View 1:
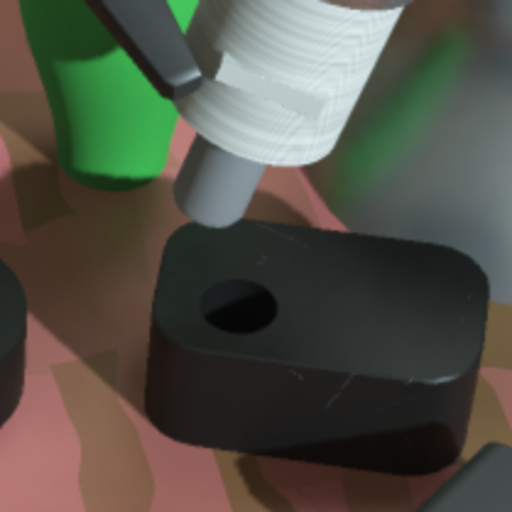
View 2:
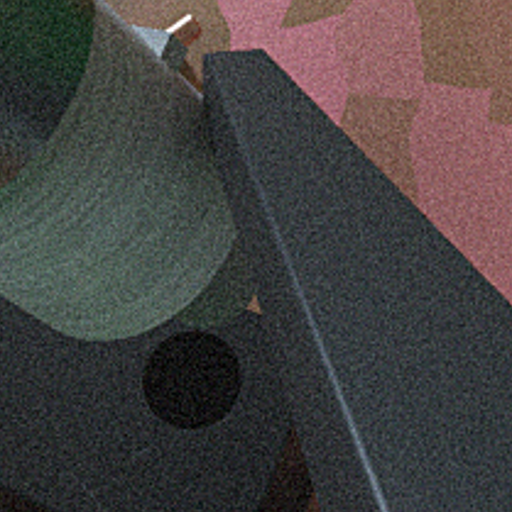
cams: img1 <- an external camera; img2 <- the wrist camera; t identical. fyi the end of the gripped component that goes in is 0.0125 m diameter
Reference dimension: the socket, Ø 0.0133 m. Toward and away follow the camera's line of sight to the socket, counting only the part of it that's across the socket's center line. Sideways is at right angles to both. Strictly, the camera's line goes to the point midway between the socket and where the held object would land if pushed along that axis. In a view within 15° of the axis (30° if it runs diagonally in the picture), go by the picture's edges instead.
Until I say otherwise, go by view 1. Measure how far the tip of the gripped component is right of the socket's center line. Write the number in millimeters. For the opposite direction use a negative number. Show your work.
Bottom at (205, 204), socket at (238, 306)
Gap along the axis ≈ 26.6 mm
Pushed straight in, it lands at (194, 320)
Its miss has a component of 42.7 px left
Scale that way ≈ 5.92 px/mm
Offset = 42.7 / 5.92 = 7.2 mm
=> -7.2
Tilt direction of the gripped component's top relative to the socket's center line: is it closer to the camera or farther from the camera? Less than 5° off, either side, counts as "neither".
Farther
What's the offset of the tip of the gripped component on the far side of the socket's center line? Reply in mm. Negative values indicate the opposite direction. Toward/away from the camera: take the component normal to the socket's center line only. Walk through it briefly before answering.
View 1: bottom at (205, 204), socket at (238, 306)
View 2: bottom at (216, 280), socket at (191, 379)
Let g be the gap along the axis, d the offset away from view 1's camera, and s the offset to the right in view 1
s ≈ -7.2 mm
In view 1 it looks 15.9 mm out along the axis: 0.71 g + 0.7 d + 0.01 s = 15.9
In view 2 it looks 8.2 mm out along the axis: 0.39 g - 0.62 d + 0.68 s = 8.2
Solving: g = 26.7 mm, d = -4.3 mm
=> -4.3
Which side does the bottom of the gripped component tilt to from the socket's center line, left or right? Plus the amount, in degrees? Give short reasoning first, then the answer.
Bottom at (205, 204)
30 mm back along its center line: (272, 60)
If it were straight, that would be at (219, 63)
The difference has a component of 53.4 px right
At about 6.42 px/mm, that's 53.4 / 6.42 = 8.3 mm
Its top leans asin(8.3 / 30) = 16° that way, so its bottom points left
=> 16° left
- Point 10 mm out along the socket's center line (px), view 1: (243, 263)
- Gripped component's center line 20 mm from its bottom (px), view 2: (128, 211)
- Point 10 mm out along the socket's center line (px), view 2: (175, 350)
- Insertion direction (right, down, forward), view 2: [0.26, 0.61, 0.75]
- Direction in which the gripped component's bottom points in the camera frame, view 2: [0.54, 0.53, 0.65]
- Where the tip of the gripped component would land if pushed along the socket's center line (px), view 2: (253, 364)
